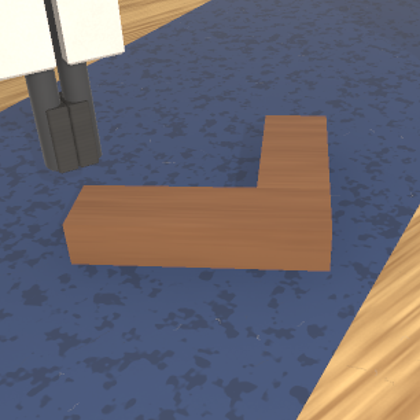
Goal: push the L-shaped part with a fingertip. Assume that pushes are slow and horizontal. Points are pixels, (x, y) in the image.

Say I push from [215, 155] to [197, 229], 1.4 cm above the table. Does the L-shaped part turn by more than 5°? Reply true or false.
true
